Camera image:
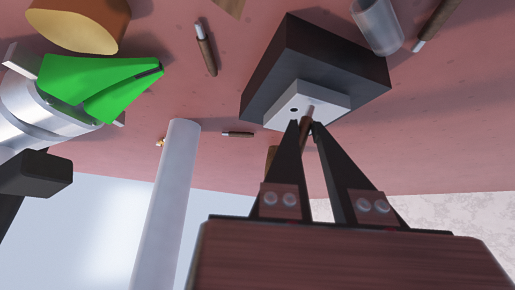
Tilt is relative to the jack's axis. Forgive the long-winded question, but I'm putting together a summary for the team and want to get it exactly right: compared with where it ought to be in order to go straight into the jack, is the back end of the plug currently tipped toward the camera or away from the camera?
Toward
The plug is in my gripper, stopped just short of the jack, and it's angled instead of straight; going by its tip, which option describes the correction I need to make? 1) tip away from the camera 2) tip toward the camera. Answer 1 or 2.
2
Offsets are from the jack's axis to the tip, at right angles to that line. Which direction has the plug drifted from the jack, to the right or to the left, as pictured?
It has drifted to the right.
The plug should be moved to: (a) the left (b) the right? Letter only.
a
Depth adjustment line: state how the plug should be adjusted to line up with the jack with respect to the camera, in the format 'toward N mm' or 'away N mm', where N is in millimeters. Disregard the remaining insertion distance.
away 9.0 mm
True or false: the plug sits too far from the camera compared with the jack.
False
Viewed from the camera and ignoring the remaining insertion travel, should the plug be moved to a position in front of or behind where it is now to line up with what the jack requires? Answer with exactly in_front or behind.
behind
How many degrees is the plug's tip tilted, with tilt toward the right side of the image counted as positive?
17°
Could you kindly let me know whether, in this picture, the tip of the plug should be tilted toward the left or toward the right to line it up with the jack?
The tip should be tilted toward the left.
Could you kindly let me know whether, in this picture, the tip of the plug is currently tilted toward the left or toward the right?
The tip is tilted toward the right.
